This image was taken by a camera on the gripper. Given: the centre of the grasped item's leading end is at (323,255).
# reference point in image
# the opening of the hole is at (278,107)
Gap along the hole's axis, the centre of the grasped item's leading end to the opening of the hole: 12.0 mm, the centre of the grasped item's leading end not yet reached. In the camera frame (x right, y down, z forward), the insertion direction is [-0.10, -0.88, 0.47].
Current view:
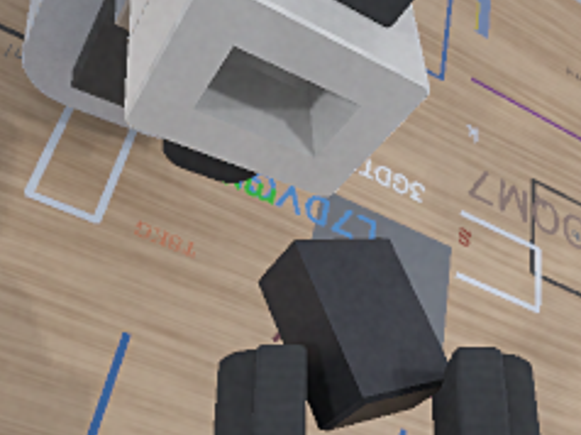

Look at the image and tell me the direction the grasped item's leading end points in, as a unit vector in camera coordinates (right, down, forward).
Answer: [-0.39, -0.88, 0.27]
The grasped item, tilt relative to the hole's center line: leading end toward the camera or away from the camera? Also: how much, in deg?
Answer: Toward, 10°
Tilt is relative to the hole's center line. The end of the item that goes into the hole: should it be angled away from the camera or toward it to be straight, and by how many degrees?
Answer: Away from the camera, 10°
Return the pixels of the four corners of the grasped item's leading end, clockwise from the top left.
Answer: (294,240), (381,237), (347,269), (262,275)
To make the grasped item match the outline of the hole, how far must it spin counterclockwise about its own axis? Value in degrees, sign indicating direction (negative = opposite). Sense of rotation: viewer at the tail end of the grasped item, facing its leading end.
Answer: -1
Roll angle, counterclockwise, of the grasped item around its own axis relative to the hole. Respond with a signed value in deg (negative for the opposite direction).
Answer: 1
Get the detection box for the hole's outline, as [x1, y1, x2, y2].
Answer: [192, 45, 361, 158]
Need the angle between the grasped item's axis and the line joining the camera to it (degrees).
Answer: 67°
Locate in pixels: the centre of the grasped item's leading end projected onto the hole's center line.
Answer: (284,182)
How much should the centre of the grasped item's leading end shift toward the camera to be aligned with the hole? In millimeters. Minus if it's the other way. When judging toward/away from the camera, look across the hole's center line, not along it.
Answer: 15
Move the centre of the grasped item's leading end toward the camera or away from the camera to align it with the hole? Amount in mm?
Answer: Toward, 15 mm
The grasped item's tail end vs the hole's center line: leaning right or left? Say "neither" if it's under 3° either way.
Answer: Right
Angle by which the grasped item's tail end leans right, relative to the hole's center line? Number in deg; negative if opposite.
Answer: 17
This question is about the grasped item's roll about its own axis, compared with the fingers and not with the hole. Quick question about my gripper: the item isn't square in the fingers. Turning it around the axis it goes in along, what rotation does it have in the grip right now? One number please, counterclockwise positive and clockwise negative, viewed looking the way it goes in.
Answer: -34°
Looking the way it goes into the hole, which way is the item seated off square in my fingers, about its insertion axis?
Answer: Clockwise
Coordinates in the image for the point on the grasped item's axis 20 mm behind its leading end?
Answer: (382,388)
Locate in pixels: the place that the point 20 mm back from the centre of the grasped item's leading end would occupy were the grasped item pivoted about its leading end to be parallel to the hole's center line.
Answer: (336,390)
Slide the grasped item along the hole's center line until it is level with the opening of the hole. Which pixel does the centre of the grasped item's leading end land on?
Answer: (316,186)
